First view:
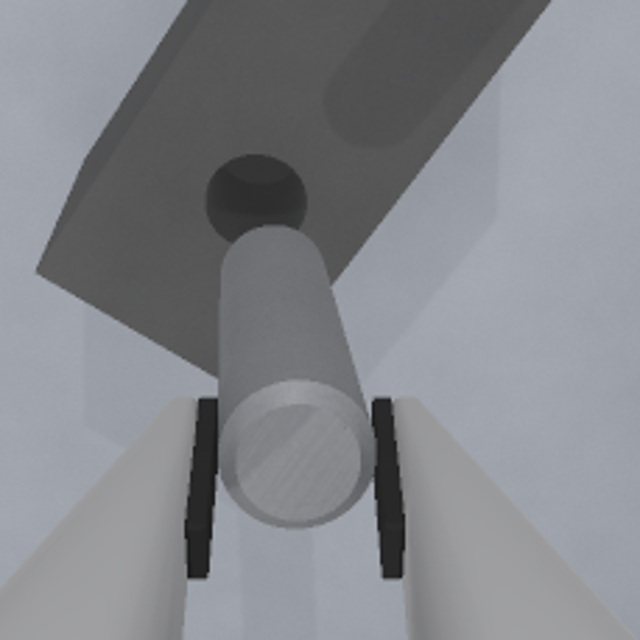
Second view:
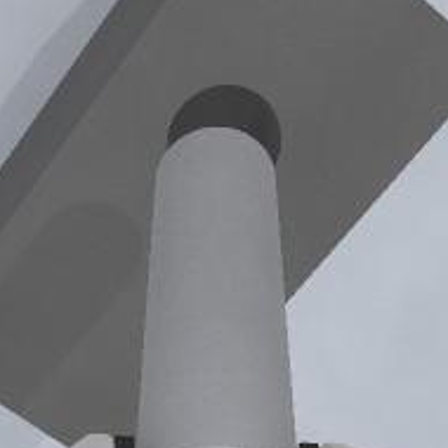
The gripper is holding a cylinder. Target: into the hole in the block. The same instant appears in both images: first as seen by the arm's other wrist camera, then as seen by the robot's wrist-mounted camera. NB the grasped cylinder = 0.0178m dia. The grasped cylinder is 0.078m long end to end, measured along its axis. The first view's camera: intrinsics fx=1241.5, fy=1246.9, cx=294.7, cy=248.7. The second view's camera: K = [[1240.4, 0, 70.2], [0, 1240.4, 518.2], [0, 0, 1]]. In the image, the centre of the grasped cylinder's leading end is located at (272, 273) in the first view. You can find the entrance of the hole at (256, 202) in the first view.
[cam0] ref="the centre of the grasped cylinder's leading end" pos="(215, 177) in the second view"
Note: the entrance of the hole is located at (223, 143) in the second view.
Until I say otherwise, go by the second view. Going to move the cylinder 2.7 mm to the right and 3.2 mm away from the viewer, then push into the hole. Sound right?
No. Swing the cylinder's tail end 6 deg to the right and 9 deg toward the viewer, pivoting on its leading end. Then make that move, and guide it straight in.
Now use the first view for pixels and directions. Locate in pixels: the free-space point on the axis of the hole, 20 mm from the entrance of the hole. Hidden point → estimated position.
(252, 246)
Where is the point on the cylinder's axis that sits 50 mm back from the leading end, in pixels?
(286, 375)
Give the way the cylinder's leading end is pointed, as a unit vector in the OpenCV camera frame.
[-0.05, -0.25, 0.97]
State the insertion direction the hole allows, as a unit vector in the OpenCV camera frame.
[0.00, -0.42, 0.91]
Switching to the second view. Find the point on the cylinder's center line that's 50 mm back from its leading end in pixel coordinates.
(215, 371)
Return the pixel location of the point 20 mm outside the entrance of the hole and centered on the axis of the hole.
(234, 179)
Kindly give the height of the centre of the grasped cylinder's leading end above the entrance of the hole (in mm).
26.4 mm
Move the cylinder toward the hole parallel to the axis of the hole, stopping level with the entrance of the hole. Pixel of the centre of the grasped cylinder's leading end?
(203, 130)
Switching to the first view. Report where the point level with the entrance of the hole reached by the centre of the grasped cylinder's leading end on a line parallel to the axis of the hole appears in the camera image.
(275, 212)
